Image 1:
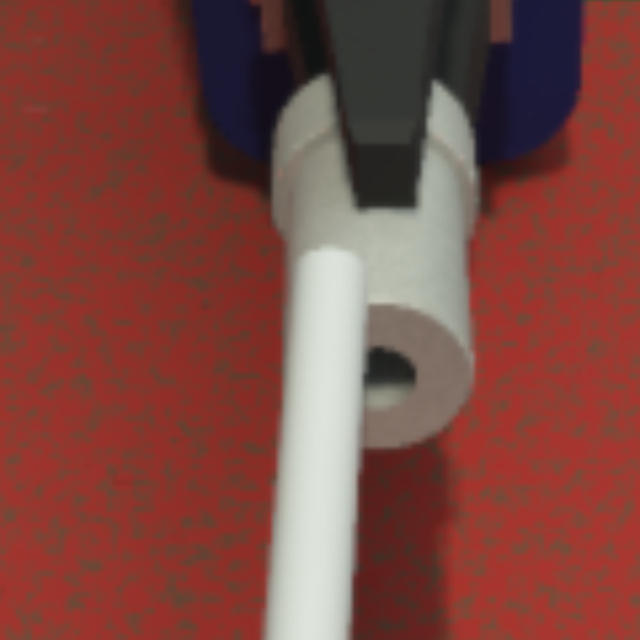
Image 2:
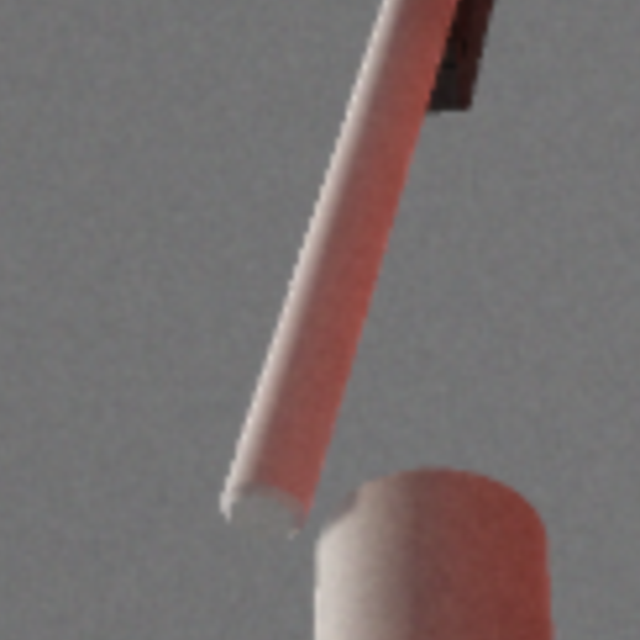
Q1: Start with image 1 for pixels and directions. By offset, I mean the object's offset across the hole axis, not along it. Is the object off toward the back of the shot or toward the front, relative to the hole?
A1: Toward the front

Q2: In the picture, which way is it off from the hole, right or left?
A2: left

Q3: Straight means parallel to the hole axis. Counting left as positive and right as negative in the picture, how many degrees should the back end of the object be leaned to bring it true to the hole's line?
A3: -3°

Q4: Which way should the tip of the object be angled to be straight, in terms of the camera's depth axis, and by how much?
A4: Away from the camera, 11°
